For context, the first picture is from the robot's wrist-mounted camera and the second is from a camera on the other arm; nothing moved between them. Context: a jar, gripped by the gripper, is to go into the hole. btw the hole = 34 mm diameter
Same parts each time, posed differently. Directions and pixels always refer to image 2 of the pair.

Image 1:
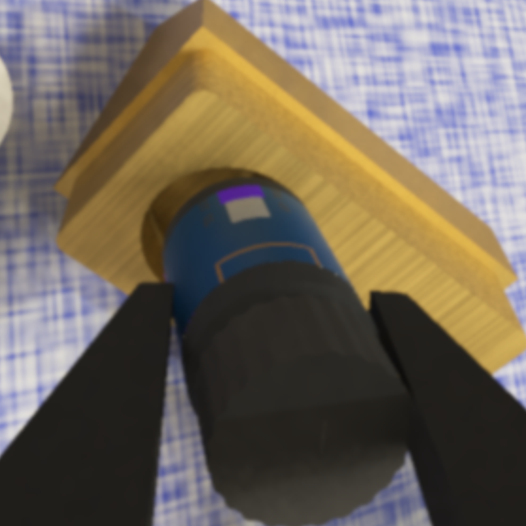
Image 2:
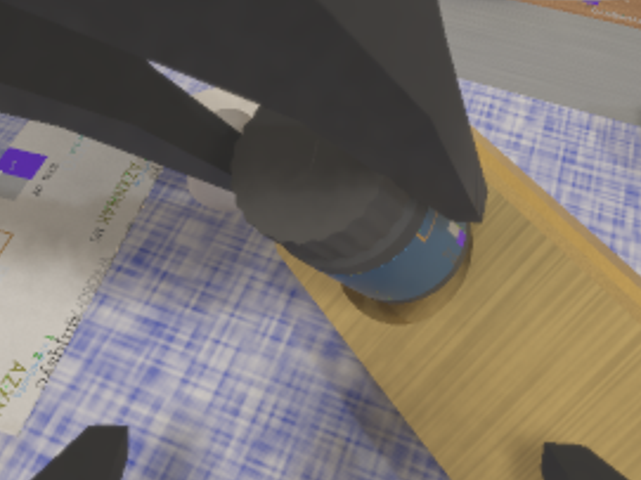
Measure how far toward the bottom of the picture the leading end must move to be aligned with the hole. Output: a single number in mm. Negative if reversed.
2

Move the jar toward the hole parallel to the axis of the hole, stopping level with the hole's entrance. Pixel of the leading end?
(408, 237)

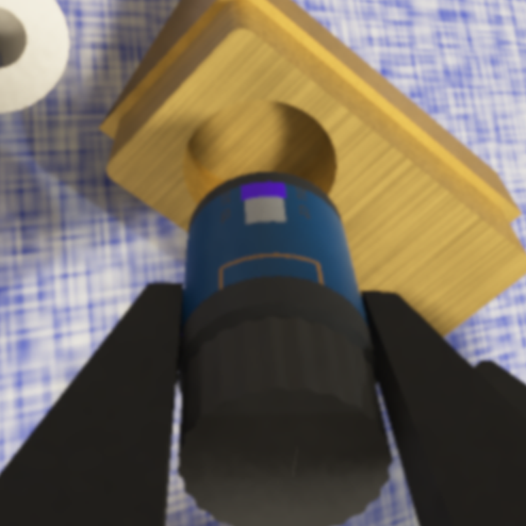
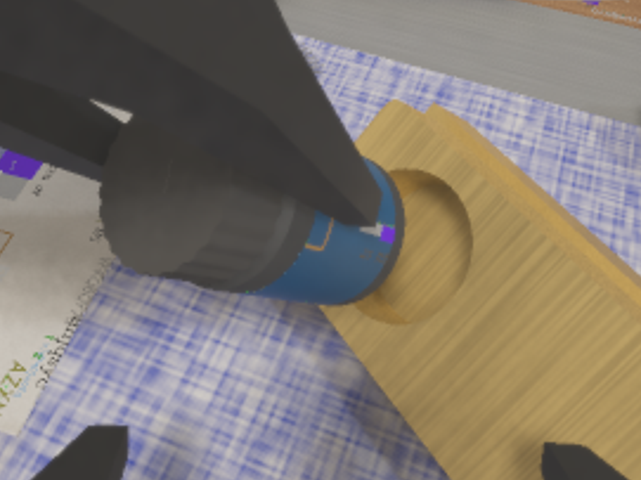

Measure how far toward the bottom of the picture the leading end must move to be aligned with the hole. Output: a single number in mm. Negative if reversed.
0

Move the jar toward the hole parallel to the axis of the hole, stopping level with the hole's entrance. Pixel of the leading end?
(398, 245)

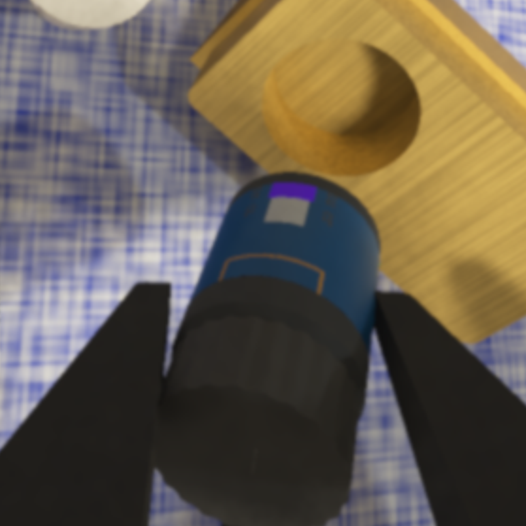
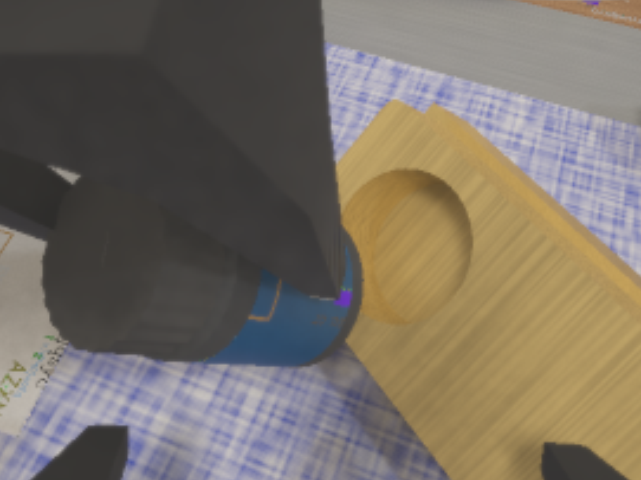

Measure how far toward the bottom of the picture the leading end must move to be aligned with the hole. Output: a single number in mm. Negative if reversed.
-12

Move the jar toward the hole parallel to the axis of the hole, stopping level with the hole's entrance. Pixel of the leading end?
(377, 299)

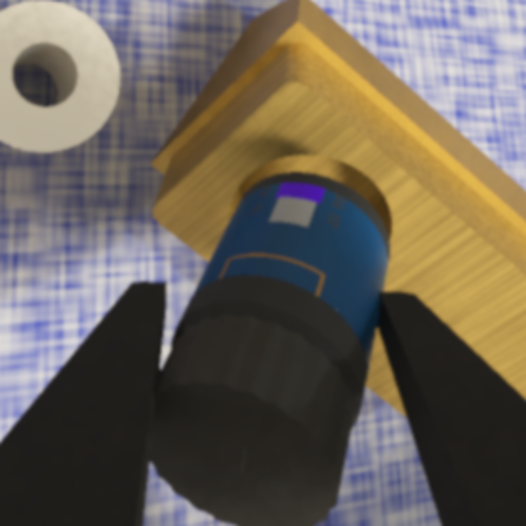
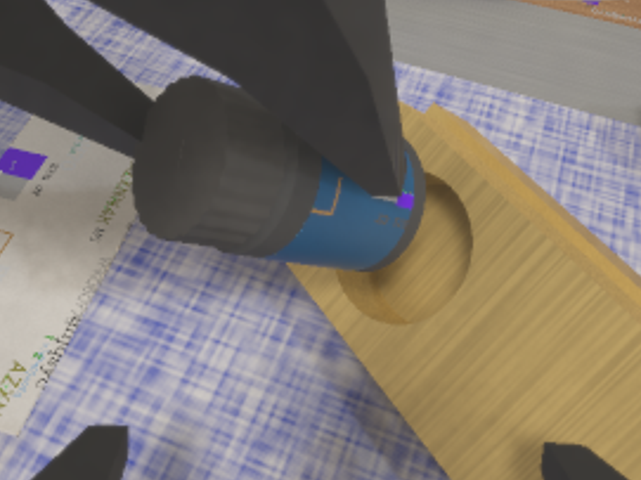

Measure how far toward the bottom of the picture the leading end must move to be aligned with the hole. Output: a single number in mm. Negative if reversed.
7

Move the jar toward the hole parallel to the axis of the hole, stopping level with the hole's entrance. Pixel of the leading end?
(403, 210)

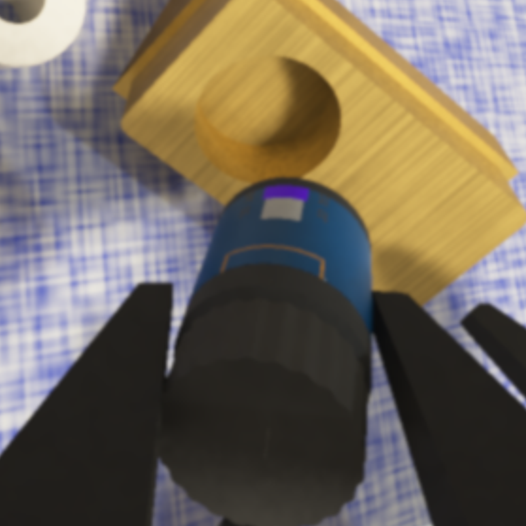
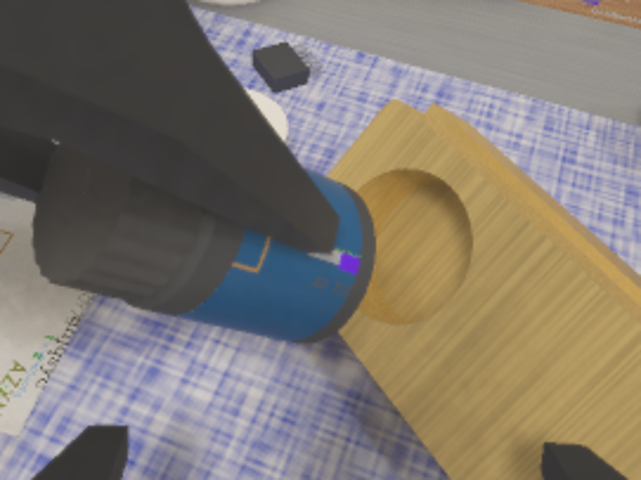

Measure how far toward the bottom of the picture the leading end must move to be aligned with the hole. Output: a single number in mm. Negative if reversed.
-7

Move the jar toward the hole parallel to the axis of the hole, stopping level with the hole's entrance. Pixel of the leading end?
(409, 281)
